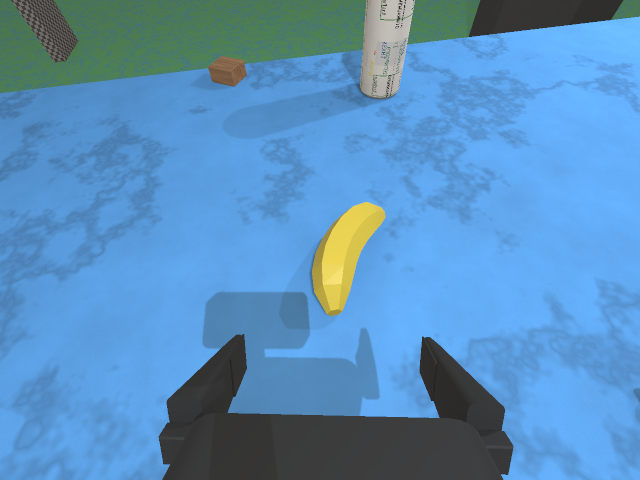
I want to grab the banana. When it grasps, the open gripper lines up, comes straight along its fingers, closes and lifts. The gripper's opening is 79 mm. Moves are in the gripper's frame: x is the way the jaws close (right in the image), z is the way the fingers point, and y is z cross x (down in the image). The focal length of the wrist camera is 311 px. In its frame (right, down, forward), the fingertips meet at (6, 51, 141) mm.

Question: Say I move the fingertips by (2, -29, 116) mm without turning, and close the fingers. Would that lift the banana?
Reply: No

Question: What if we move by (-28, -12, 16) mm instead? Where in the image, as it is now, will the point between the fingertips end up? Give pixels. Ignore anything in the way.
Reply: (274, 311)

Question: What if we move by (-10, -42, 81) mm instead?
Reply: (317, 224)

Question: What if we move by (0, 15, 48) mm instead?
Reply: (332, 326)

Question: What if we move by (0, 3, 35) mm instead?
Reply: (332, 319)

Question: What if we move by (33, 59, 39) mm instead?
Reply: (385, 398)

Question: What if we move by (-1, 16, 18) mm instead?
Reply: (329, 357)

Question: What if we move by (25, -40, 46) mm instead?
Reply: (376, 241)

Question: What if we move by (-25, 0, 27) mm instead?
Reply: (285, 321)
